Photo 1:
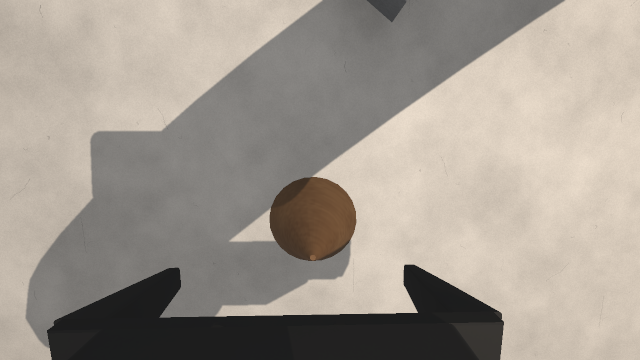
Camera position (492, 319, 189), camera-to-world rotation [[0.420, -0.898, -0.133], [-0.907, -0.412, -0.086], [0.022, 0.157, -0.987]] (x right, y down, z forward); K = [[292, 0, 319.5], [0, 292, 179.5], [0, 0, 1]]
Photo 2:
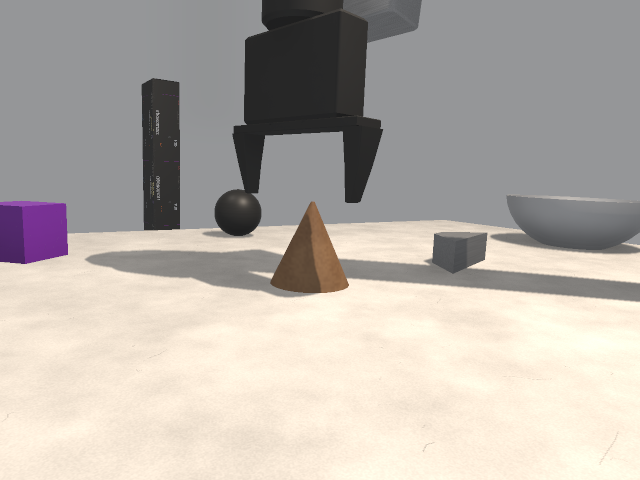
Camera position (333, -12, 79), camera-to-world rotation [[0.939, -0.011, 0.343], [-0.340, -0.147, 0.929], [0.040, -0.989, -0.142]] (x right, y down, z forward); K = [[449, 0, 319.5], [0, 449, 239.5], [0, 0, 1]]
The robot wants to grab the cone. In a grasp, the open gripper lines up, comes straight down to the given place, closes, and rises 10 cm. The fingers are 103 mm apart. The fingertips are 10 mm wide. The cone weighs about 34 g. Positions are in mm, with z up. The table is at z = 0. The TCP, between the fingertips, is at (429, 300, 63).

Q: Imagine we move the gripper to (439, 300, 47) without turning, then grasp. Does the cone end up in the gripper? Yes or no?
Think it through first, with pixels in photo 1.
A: Open fingertips: (201, 244) and (403, 242)
Their height above the table: 47 mm
Way in: clear.
The fingers overlap it by 13 mm from their tips.
Width at the pads: 15 mm
Once gripped, the pads press on it about 25° from head-on.
Weight: about 34 g
Center of mass: (313, 227), 1 mm horizontally from the middle of where it's gripped
The pads can hold that.
Answer: Yes

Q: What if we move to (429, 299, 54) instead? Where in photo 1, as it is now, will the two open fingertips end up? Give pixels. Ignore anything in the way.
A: (191, 270) and (401, 267)

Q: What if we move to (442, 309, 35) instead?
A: (196, 225) and (385, 223)

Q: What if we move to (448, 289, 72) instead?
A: (211, 259) and (453, 256)

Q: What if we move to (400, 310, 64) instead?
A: (137, 324) and (358, 320)

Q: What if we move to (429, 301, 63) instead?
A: (178, 276) and (401, 273)
